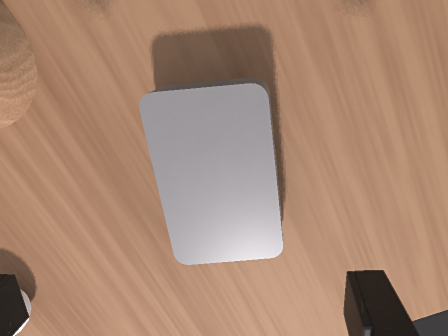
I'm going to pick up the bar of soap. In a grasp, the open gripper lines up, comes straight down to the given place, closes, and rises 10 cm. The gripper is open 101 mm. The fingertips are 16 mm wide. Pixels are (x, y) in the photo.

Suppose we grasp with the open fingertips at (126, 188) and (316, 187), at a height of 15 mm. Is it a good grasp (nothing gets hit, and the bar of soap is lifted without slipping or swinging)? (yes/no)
yes
